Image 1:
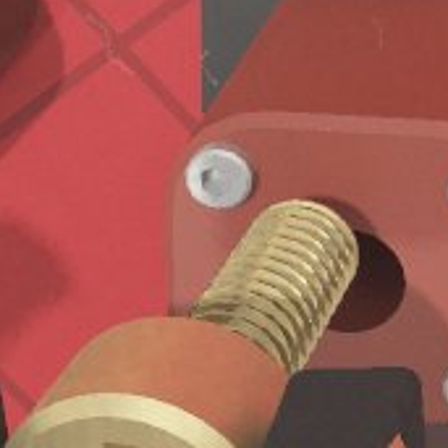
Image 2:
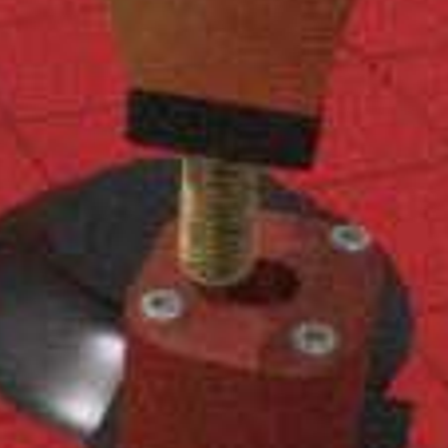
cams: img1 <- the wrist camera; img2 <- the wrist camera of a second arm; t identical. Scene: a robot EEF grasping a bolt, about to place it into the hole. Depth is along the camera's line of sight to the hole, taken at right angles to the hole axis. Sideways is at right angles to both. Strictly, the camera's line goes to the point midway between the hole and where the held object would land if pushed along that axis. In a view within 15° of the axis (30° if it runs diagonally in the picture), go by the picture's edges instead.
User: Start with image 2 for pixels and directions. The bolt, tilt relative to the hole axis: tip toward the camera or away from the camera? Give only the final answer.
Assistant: Away

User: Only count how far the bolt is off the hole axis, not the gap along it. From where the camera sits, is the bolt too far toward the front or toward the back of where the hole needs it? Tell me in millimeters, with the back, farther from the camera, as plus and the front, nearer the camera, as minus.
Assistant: -1.7 mm

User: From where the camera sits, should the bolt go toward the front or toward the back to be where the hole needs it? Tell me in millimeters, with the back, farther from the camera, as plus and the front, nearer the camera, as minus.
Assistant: +1.7 mm

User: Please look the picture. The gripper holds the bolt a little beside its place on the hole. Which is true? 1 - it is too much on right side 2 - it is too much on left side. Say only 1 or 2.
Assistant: 2
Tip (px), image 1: (305, 248)
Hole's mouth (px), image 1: (347, 281)
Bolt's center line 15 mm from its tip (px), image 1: (239, 351)
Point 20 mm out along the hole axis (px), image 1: (292, 424)
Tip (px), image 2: (216, 261)
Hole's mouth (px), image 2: (260, 281)
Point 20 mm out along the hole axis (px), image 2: (274, 152)
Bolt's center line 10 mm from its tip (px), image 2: (220, 201)
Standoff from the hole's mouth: 3.9 mm
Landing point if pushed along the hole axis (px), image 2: (214, 285)
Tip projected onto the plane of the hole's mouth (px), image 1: (315, 225)

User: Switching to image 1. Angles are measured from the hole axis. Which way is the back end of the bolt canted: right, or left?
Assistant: It's canted left.

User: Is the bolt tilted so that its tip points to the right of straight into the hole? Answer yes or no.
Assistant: yes
